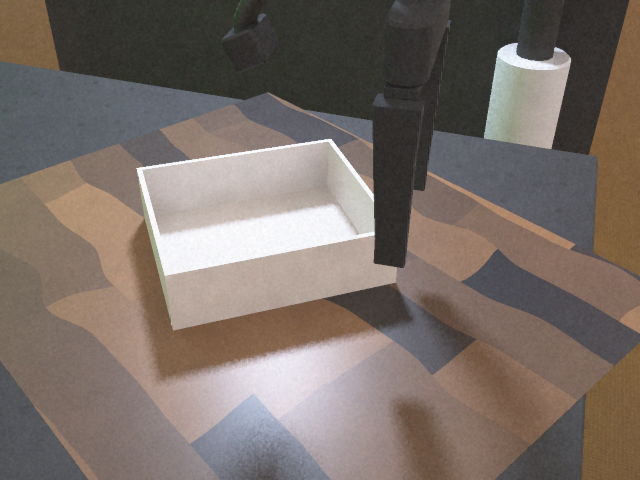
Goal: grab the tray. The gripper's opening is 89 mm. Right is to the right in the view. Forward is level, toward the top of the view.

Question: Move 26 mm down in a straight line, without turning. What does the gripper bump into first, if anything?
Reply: Nothing
